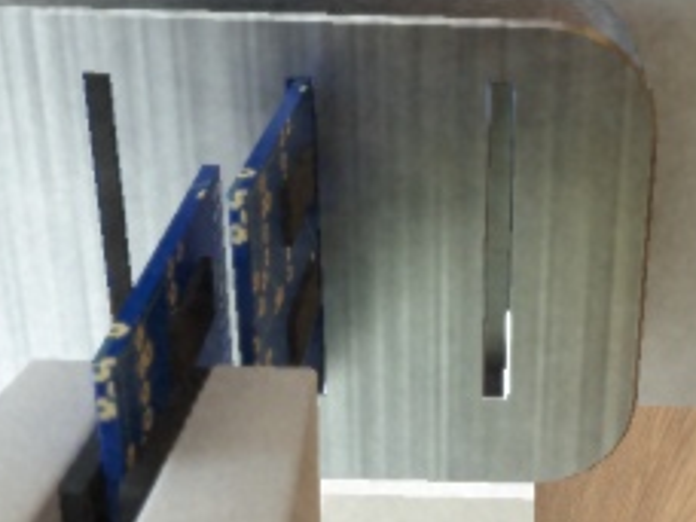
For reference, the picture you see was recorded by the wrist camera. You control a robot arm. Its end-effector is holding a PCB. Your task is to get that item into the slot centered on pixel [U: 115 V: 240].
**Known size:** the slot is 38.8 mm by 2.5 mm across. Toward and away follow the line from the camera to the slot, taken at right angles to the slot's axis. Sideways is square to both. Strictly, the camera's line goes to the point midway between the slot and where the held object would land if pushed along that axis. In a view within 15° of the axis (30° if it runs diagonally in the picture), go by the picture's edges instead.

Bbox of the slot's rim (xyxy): [85, 74, 142, 388]
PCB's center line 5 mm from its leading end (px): [213, 357]
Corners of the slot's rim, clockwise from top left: [85, 74], [108, 75], [142, 388], [121, 388]
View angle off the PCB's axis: 33 deg
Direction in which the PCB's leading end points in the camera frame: [-0.02, -0.40, 0.92]
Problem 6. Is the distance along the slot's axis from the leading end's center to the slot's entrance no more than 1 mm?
No
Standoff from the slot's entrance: 12.6 mm
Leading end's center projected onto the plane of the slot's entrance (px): [249, 276]
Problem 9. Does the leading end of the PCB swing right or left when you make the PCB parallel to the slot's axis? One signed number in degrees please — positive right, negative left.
2
